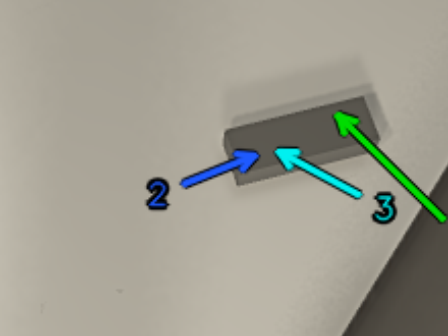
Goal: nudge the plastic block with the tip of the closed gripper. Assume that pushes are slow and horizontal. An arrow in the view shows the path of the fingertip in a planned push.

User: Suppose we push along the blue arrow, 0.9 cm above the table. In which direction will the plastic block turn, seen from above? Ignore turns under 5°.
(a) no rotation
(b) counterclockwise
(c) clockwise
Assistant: a
